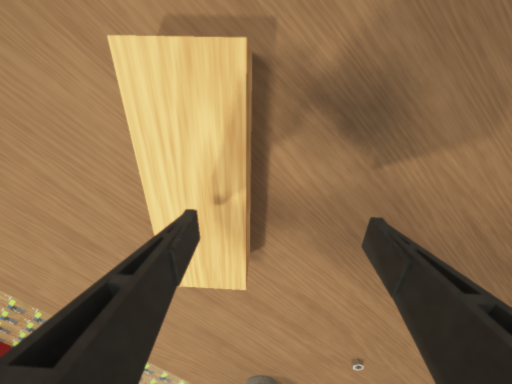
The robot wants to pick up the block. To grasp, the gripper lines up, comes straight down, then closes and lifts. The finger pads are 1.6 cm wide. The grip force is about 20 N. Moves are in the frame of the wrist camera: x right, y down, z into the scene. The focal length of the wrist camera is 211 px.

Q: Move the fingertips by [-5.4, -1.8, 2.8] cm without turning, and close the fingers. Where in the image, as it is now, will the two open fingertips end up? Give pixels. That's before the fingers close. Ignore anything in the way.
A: [127, 190] and [258, 195]

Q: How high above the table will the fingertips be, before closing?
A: 3.4 cm

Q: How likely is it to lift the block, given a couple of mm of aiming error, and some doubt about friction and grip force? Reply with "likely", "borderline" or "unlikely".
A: likely
